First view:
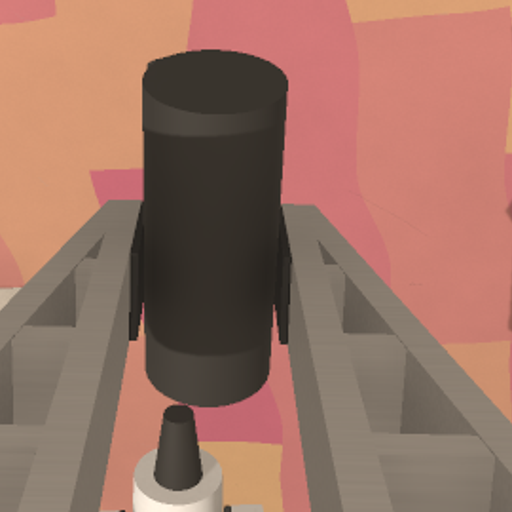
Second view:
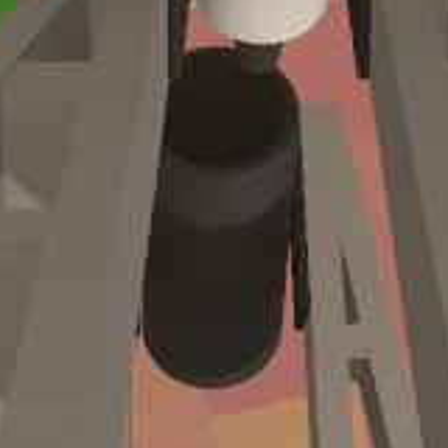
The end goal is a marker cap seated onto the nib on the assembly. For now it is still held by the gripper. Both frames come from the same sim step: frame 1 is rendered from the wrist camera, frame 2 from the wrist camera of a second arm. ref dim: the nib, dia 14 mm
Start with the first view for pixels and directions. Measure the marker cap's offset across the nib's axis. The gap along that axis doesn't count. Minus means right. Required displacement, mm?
3.8 mm
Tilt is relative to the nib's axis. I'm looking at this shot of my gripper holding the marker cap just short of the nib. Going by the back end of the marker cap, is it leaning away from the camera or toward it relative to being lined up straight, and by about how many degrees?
Toward the camera, 3°
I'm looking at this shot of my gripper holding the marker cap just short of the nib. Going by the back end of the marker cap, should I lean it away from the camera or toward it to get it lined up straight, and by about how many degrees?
Away from the camera, 3°
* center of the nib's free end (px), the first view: (178, 413)
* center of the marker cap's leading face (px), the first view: (207, 366)
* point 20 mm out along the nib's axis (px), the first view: (179, 291)
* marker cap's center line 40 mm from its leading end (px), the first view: (214, 99)
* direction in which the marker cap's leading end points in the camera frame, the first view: [-0.03, 0.85, 0.53]
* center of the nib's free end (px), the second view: (257, 55)
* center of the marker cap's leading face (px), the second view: (218, 108)
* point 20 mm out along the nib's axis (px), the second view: (251, 163)
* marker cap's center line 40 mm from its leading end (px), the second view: (212, 313)
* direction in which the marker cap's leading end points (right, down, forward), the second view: [0.04, -0.72, -0.69]
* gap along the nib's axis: 8.5 mm
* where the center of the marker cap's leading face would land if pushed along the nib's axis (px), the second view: (219, 60)
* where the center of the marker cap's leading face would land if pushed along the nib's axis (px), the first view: (206, 416)
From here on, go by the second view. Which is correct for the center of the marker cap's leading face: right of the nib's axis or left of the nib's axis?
left
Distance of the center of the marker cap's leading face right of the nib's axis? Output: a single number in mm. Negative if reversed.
-3.8
